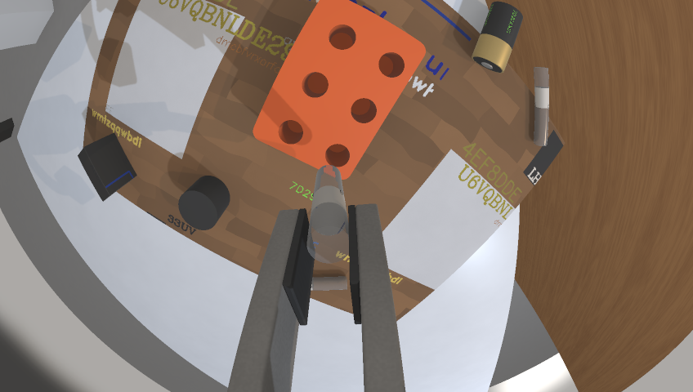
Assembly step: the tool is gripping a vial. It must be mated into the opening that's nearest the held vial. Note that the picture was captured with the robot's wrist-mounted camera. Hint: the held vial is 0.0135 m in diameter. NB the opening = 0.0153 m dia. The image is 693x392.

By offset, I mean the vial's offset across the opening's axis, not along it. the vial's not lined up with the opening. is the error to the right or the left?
to the left
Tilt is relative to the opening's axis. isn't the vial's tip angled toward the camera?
no
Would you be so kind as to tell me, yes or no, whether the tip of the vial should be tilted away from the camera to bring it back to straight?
No
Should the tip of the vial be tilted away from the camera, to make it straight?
No
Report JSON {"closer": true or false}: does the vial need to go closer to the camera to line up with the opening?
{"closer": true}
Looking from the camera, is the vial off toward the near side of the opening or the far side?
Far side
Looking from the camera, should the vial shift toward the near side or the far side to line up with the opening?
Near side
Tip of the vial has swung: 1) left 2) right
1
